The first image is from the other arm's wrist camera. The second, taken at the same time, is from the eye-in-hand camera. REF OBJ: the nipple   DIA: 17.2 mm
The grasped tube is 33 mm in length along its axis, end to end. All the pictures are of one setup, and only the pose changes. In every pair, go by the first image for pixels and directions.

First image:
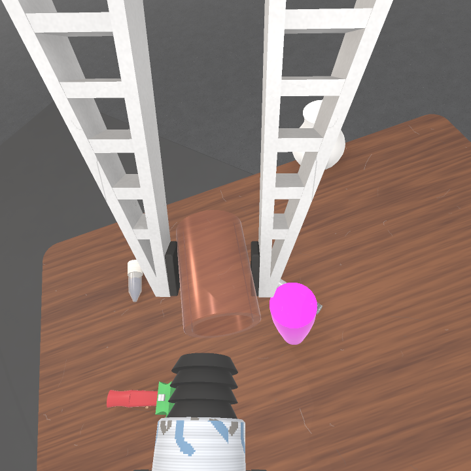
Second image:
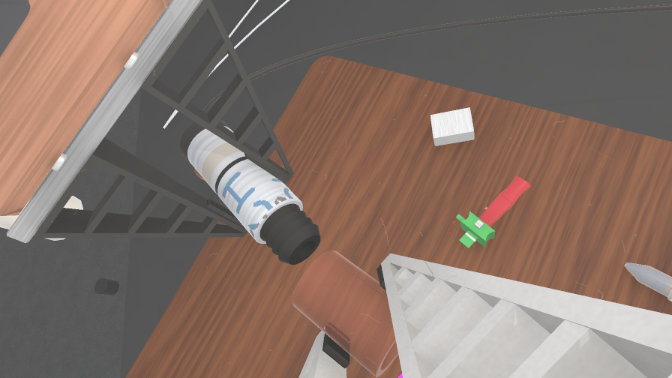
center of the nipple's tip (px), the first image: [205, 358]

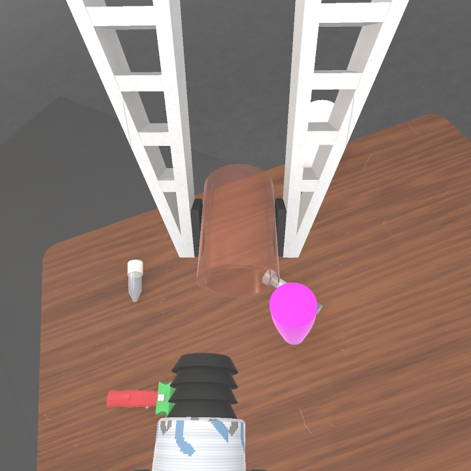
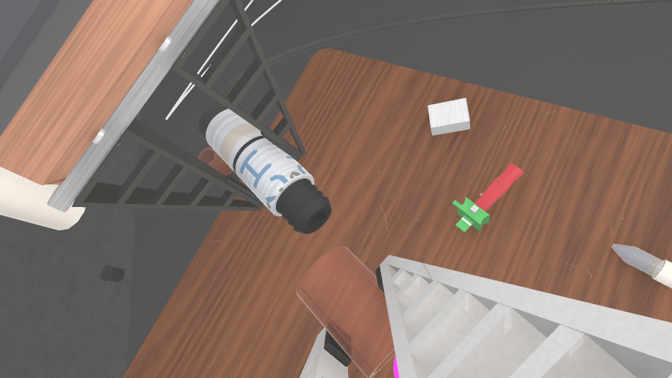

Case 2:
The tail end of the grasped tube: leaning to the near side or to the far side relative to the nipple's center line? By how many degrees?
0°
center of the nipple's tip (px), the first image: [205, 358]

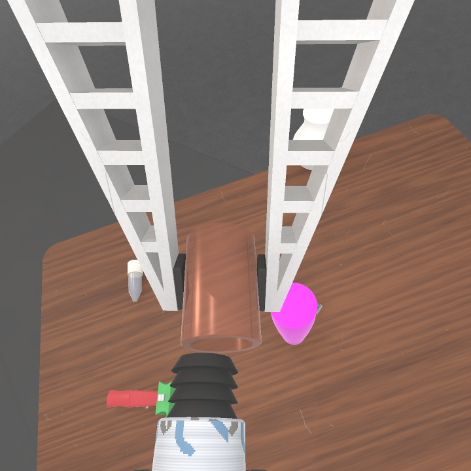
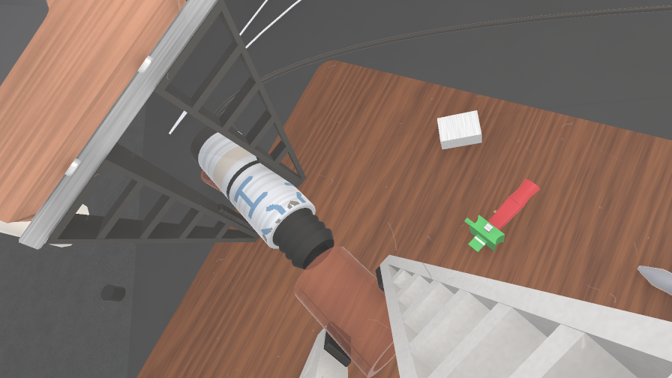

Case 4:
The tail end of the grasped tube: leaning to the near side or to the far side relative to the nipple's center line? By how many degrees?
2° to the near side
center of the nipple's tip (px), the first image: [205, 358]

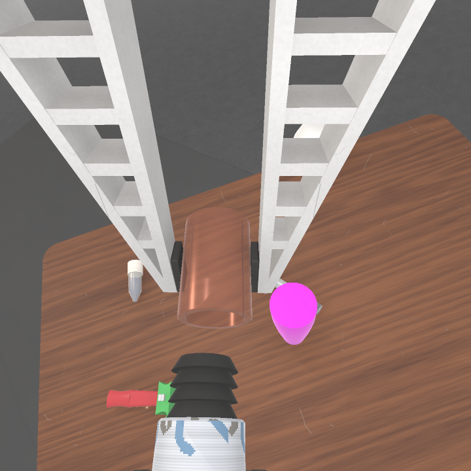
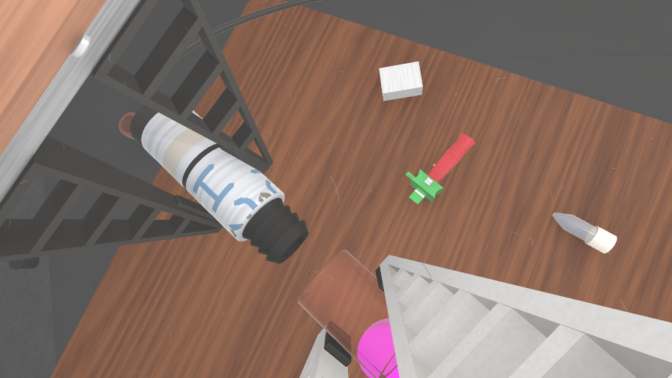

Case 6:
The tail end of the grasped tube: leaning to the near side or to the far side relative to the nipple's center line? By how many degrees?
2° to the near side
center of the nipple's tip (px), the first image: [205, 358]

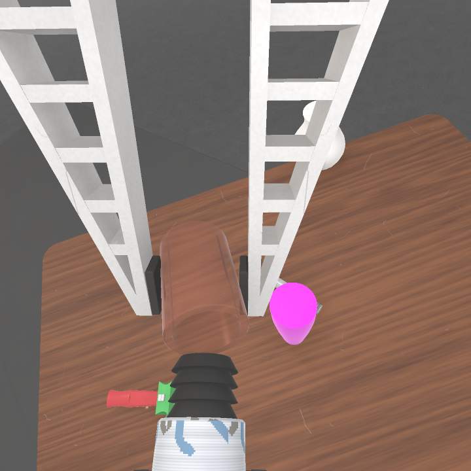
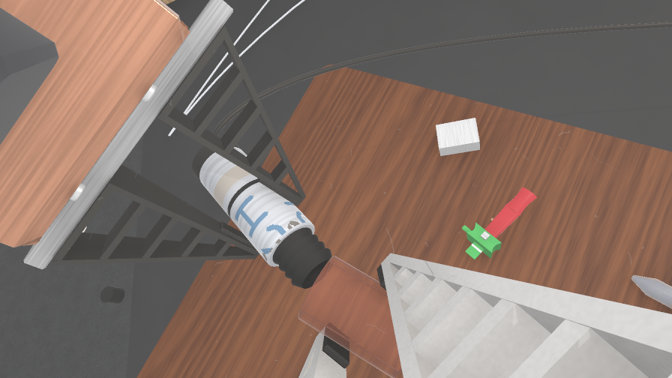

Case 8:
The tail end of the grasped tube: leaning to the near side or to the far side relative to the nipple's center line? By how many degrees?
18° to the far side
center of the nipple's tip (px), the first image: [205, 358]

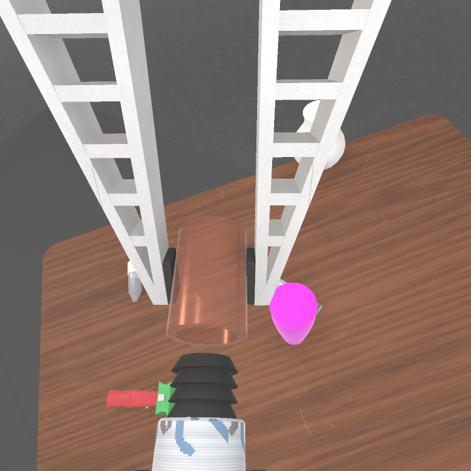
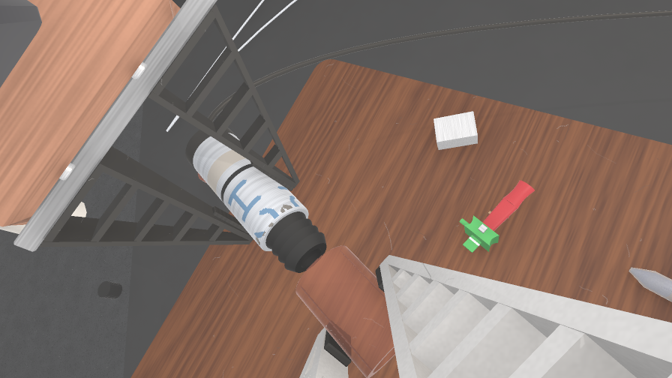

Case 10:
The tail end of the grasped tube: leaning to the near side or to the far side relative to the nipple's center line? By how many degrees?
0°
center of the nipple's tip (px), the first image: [205, 358]
